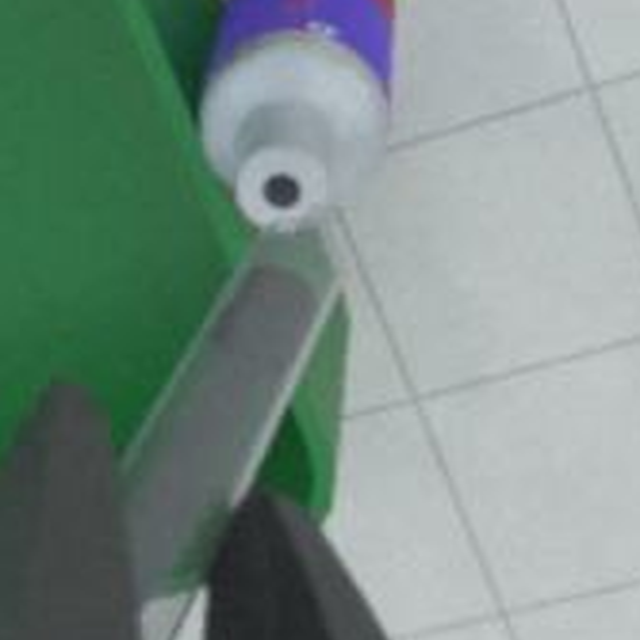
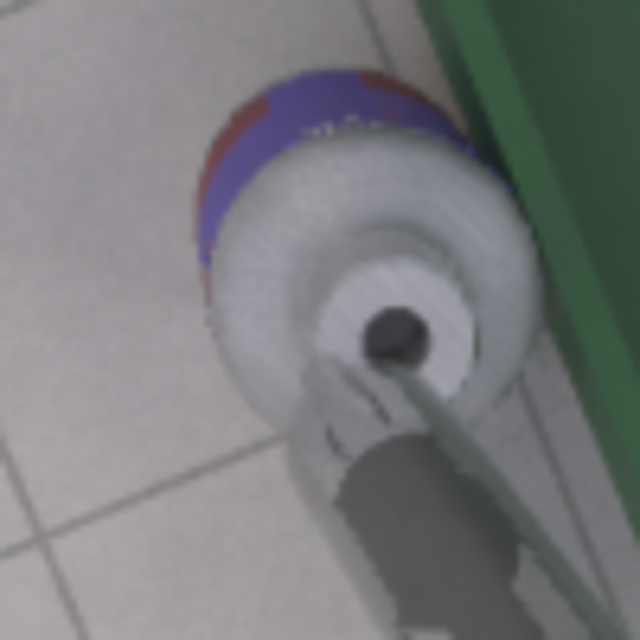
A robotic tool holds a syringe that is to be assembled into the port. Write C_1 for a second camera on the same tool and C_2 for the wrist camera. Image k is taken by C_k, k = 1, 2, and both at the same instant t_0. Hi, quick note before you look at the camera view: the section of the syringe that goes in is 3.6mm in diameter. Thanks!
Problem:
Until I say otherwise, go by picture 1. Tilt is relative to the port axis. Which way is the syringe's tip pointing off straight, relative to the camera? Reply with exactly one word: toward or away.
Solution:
away

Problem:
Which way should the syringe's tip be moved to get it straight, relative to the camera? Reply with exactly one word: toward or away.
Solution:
toward

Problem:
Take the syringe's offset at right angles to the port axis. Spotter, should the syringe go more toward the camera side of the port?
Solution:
No

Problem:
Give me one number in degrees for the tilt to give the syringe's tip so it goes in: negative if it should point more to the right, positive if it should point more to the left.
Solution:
+8°

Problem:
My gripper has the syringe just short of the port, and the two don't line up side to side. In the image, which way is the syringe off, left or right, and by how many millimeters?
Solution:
Right, 4 mm
